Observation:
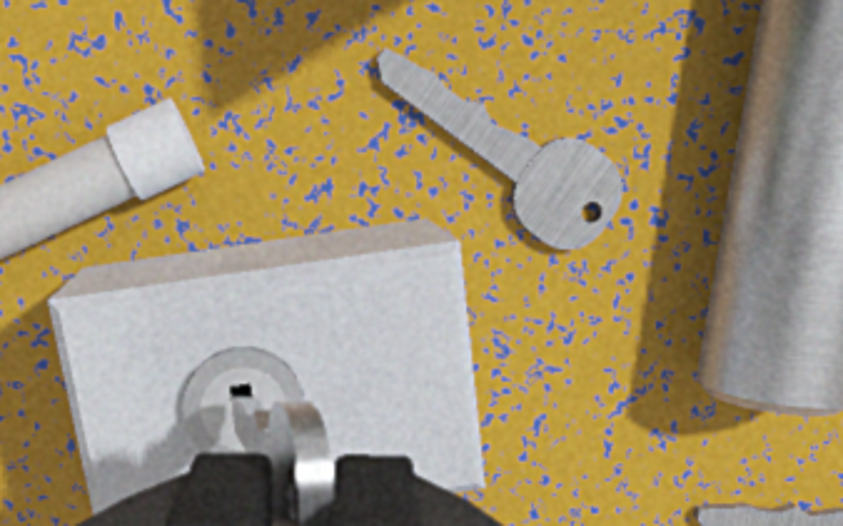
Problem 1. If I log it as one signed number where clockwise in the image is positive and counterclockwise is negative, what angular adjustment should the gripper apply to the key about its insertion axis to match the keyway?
-8°

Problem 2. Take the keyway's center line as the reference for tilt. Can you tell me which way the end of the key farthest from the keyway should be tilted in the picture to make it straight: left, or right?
Left

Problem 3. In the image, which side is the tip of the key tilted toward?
Left

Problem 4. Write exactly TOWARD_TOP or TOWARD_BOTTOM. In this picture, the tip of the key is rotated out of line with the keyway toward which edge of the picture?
TOWARD_BOTTOM

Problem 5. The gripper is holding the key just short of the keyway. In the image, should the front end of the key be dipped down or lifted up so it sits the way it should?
up

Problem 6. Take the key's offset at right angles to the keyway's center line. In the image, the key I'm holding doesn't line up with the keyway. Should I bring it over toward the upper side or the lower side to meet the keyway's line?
lower

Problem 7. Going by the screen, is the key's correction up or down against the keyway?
The correction is down on the screen.

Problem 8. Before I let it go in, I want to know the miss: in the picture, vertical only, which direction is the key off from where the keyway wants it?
Up
